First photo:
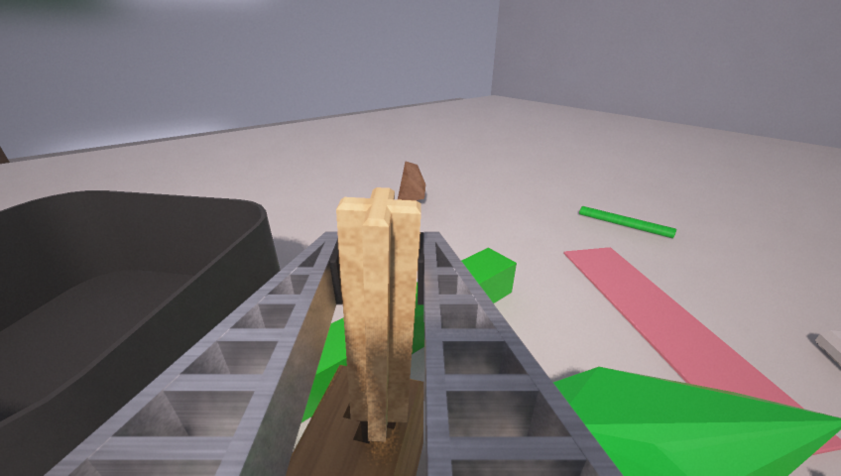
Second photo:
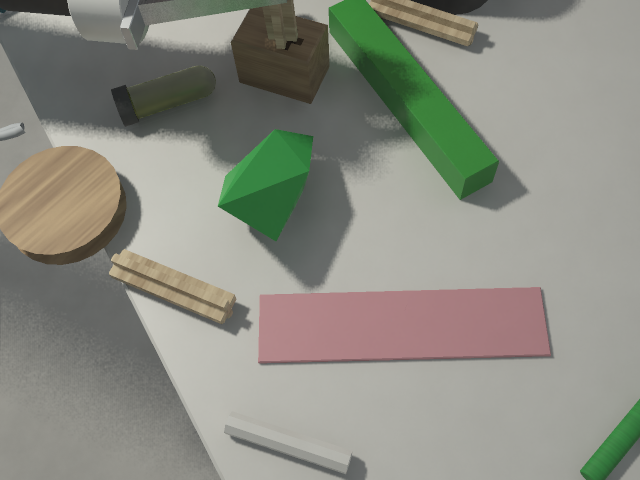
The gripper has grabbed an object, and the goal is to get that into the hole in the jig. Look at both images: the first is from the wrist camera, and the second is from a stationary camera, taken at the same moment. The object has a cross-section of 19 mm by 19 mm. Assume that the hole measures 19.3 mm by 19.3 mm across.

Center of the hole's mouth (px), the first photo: (370, 415)
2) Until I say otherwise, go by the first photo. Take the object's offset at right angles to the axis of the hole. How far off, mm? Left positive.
-3 mm
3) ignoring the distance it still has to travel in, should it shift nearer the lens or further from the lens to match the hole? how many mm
further from the lens, 4 mm
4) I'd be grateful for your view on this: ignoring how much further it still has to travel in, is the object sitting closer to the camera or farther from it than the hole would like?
closer
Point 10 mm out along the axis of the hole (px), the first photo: (368, 398)
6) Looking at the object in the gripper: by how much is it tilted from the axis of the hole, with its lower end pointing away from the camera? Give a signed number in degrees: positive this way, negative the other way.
1.2
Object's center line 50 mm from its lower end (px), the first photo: (379, 305)
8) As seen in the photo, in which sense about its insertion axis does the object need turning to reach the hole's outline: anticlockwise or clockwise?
clockwise
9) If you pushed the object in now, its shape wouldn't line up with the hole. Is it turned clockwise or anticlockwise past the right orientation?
It's turned anticlockwise past it.
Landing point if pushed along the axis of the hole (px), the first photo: (380, 423)
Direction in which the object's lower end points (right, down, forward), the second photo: [0.06, 0.39, 0.92]
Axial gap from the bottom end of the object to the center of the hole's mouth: 5 mm
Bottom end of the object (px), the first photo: (379, 415)
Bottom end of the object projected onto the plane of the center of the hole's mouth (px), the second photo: (283, 42)
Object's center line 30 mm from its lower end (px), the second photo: (278, 7)
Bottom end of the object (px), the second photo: (283, 38)
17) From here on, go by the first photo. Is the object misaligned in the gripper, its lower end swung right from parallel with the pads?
No
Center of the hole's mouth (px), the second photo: (289, 38)
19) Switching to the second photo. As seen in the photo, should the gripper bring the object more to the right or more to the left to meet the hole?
It should bring it more to the right.
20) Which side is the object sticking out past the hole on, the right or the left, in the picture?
left
